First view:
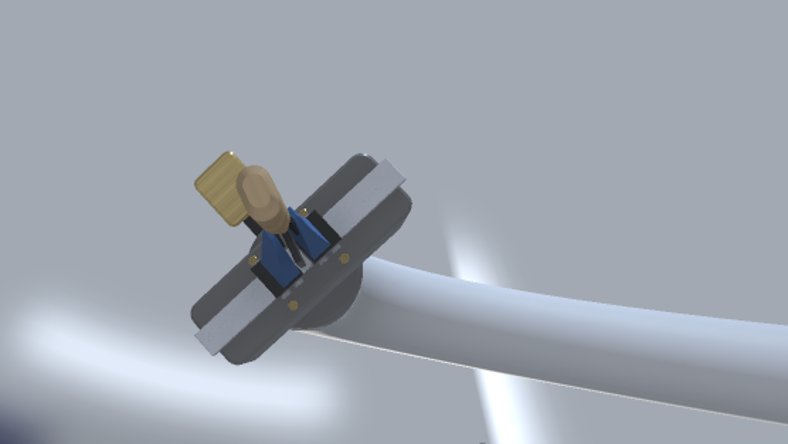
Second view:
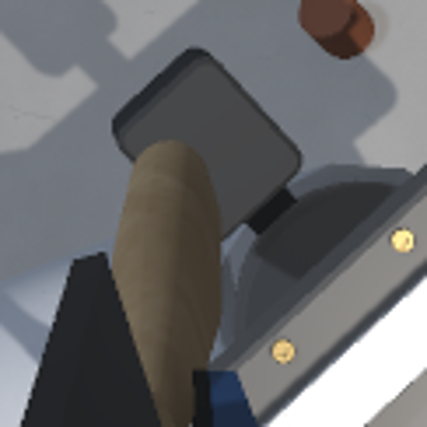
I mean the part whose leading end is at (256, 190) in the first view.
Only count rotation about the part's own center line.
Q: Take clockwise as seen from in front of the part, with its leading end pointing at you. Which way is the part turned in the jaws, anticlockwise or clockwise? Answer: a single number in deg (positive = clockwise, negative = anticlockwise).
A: 17
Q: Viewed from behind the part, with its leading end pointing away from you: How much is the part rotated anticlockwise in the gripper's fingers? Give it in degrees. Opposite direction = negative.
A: 17
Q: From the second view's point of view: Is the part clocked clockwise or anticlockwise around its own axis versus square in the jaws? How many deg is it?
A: anticlockwise, 17 deg
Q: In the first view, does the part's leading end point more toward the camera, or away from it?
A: toward
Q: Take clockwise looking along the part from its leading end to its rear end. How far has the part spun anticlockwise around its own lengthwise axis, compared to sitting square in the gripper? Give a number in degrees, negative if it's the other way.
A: -17
